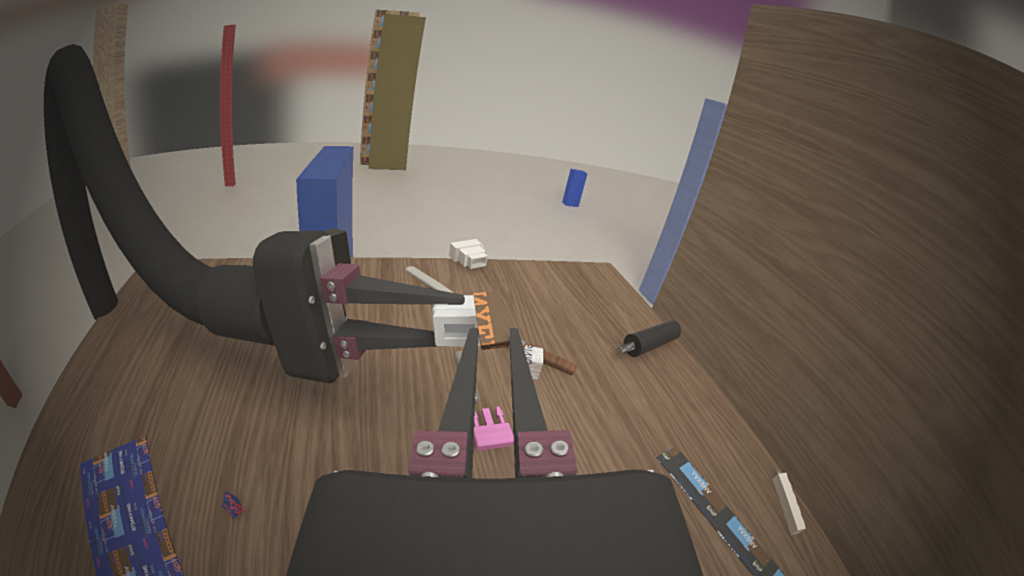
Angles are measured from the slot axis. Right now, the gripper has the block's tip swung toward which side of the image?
Left
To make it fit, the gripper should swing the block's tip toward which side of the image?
Right
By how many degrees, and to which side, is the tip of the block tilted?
11° to the left
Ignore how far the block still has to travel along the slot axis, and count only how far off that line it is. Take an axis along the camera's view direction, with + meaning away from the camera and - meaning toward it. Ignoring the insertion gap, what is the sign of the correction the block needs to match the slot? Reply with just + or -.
+
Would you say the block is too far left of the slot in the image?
No
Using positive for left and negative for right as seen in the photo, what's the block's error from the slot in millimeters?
-13.3 mm
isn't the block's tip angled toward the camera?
yes
